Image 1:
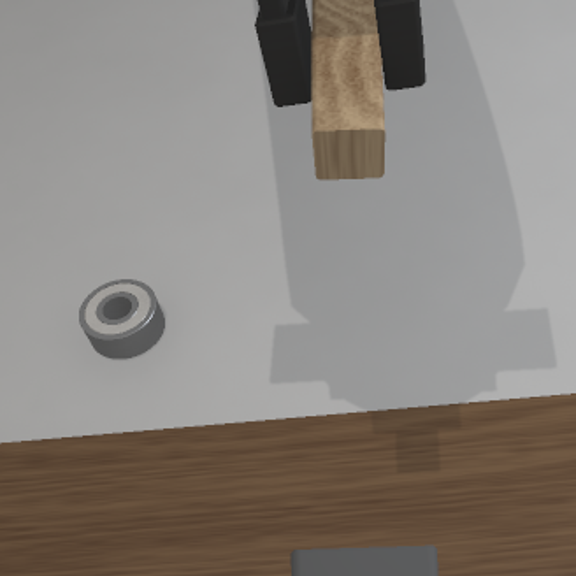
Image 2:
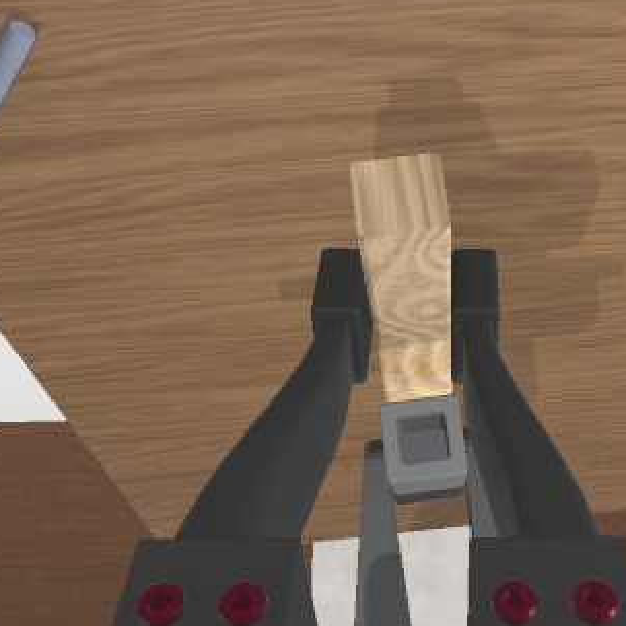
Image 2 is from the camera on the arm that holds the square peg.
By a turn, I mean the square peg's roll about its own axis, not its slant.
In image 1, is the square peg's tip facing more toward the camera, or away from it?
Toward
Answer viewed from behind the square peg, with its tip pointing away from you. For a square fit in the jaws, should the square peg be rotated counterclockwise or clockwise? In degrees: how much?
Clockwise, 8°
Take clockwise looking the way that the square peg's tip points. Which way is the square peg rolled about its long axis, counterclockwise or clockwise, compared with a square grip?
Counterclockwise
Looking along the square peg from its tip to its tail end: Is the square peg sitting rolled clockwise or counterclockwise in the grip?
Clockwise
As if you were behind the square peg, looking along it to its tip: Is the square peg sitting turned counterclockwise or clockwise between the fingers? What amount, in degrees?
Counterclockwise, 8°
